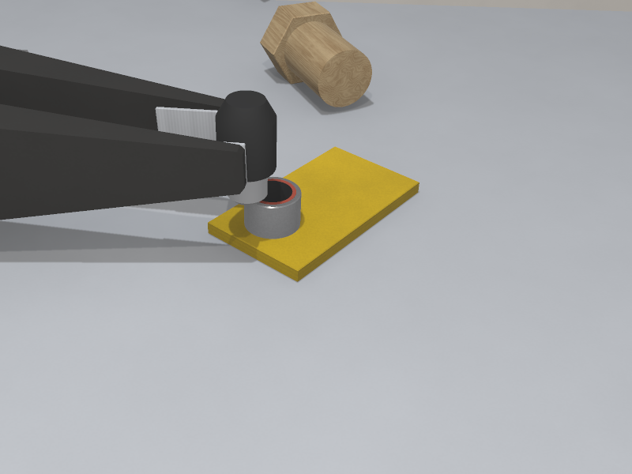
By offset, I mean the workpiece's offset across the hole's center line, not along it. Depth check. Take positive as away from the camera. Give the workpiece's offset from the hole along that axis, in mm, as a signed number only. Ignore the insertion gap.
-7.3
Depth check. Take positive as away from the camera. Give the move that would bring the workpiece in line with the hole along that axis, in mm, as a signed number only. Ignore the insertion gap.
+7.3
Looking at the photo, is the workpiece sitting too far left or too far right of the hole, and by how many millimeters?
Too far left, 9.9 mm
